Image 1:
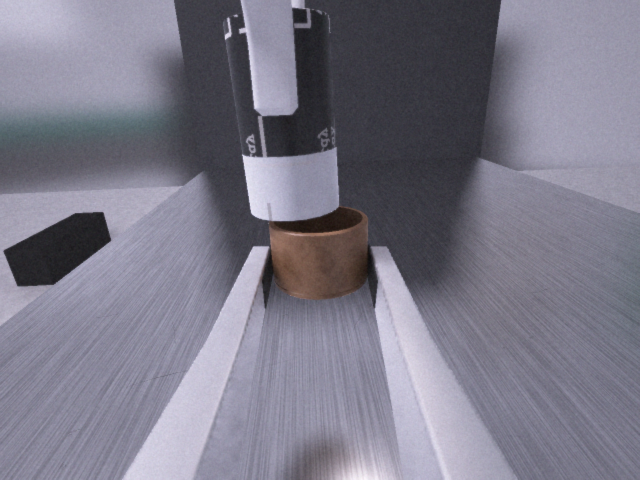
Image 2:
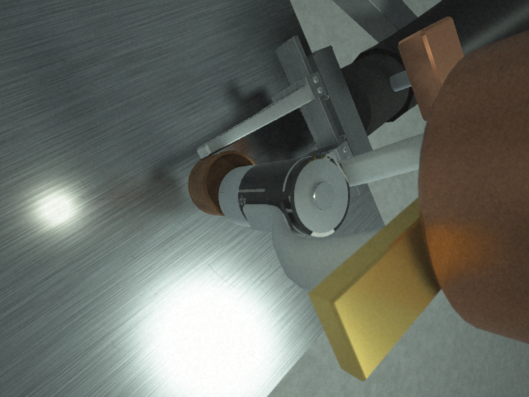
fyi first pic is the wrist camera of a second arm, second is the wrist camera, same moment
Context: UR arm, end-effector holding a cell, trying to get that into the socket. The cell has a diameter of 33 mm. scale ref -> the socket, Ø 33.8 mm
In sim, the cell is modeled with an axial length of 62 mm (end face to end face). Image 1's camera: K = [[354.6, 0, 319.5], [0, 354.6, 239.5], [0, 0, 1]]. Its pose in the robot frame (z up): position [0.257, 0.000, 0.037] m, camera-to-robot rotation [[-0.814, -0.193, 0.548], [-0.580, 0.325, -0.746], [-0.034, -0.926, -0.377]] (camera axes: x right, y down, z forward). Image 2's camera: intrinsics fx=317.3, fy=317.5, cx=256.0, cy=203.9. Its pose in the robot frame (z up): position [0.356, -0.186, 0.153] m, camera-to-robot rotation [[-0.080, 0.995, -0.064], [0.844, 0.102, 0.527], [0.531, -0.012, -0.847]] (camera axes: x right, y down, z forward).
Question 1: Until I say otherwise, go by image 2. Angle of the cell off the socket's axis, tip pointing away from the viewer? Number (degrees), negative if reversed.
-2
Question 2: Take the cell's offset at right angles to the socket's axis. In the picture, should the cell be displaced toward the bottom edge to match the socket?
No
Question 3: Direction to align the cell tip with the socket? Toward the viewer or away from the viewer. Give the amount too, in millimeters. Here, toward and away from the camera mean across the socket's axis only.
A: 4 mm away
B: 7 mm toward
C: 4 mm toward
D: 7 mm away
C
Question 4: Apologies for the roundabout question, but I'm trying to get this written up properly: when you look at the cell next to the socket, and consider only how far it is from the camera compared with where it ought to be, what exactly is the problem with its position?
It's too far from the camera
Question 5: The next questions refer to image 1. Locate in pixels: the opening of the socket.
(318, 218)
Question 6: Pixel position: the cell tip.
(295, 207)
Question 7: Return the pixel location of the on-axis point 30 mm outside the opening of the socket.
(314, 136)
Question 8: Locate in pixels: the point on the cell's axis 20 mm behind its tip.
(290, 153)
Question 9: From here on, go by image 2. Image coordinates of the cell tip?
(244, 196)
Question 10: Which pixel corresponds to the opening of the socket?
(234, 183)
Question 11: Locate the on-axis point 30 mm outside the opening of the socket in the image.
(262, 180)
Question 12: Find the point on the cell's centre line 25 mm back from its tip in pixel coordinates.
(270, 196)
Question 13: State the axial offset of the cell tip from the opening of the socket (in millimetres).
5 mm
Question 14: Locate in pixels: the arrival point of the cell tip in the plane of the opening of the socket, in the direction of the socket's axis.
(240, 196)
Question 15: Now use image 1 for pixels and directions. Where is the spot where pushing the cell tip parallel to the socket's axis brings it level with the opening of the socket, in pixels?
(296, 219)
